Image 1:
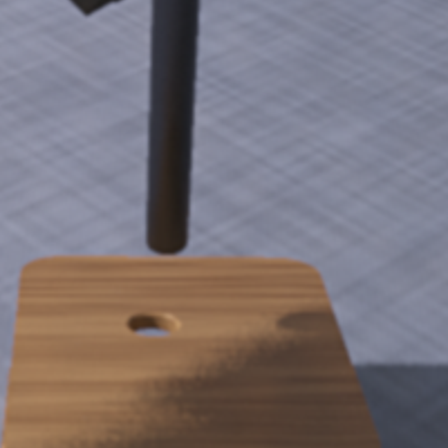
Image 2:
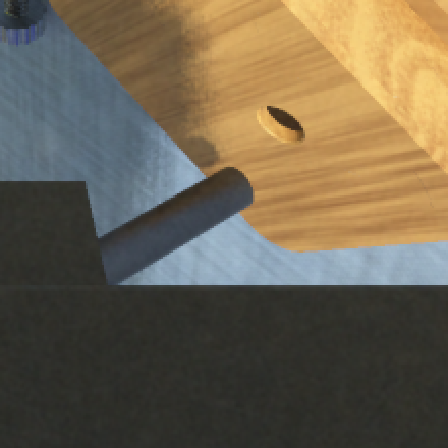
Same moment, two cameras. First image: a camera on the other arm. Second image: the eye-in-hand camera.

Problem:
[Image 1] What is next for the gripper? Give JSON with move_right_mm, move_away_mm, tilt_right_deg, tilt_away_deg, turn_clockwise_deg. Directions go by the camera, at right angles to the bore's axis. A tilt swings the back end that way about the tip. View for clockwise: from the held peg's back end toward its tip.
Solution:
{"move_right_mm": -1.5, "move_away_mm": -0.3, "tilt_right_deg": 0, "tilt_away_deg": 22, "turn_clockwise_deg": 0}
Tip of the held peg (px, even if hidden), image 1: (166, 242)
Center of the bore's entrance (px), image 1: (153, 323)
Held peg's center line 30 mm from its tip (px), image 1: (173, 64)
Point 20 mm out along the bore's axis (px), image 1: (157, 184)
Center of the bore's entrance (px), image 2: (280, 125)
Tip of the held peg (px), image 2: (239, 185)
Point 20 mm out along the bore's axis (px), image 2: (216, 227)
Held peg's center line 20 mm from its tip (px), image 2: (135, 245)
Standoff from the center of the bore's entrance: 12 mm
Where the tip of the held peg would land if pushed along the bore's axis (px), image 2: (275, 128)
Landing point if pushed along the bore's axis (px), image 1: (164, 323)
